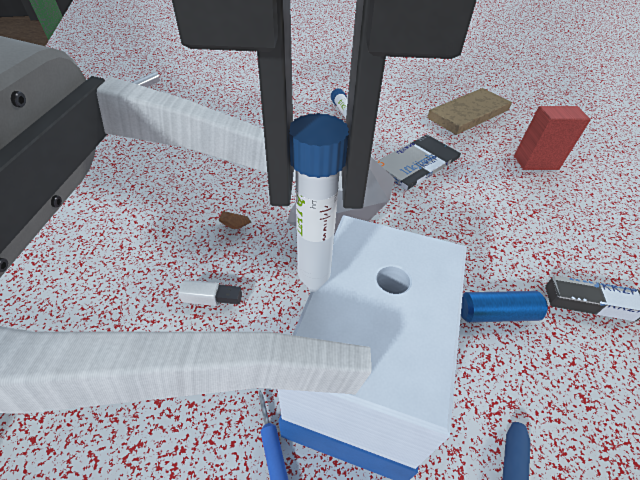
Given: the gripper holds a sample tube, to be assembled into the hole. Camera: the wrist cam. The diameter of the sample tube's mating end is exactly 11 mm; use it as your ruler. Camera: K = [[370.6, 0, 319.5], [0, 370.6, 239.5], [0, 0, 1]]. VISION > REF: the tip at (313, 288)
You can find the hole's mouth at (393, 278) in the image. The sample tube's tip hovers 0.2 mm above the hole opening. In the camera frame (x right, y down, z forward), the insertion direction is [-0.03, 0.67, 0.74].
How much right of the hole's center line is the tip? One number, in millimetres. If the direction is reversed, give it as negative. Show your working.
Tip at (313, 288), hole at (393, 278)
Gap along the axis ≈ 0.2 mm
Pushed straight in, it lands at (313, 289)
Its miss has a component of 76.9 px left
Scale that way ≈ 2.8 px/mm
Offset = 76.9 / 2.8 = 27.5 mm
Final answer: -27.5
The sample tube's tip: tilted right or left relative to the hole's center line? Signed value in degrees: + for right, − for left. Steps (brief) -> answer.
Tip at (313, 288)
50 mm back along its center line: (317, 176)
If it were straight, that would be at (317, 176)
The difference has a component of 0.0 px left
At about 3.9 px/mm, that's 0.0 / 3.9 = 0.0 mm
Its tail end leans asin(0.0 / 50) = 0° that way
Final answer: 0
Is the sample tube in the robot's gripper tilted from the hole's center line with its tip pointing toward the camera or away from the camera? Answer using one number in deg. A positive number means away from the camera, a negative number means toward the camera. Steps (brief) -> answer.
If it were straight, the sample tube would be seen about 34° from end-on
It's seen about 34° from end-on
Its tail end leans 34 - 34 = 0°
Final answer: 0
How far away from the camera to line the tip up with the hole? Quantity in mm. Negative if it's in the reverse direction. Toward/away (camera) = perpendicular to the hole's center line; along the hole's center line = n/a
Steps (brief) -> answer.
Tip at (313, 288), hole at (393, 278)
Gap along the axis ≈ 0.2 mm
Pushed straight in, it lands at (313, 289)
Its miss has a component of 24.6 px toward the camera
Scale that way ≈ 2.26 px/mm
Offset = 24.6 / 2.26 = 10.9 mm
Final answer: +10.9
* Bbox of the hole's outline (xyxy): [376, 265, 410, 292]
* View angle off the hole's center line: 38 degrees
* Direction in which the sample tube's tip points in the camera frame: [-0.03, 0.67, 0.74]
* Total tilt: 0 degrees
